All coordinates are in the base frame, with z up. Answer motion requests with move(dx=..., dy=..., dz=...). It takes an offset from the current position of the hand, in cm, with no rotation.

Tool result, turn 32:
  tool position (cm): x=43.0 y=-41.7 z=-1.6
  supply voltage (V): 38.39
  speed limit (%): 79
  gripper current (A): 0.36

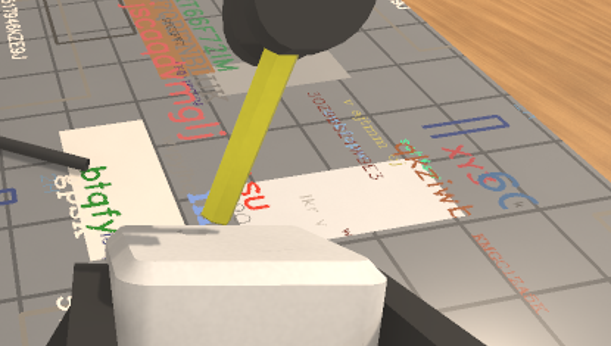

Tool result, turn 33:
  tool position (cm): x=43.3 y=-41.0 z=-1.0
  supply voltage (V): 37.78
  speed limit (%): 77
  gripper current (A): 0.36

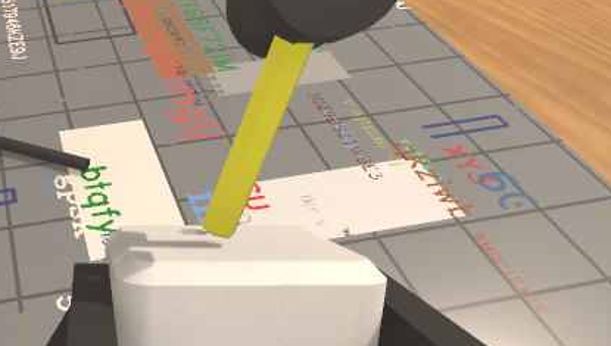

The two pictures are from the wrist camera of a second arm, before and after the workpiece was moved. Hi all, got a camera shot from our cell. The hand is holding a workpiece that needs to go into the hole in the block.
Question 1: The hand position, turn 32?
x=43.0 y=-41.7 z=-1.6

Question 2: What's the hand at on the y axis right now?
-41.0
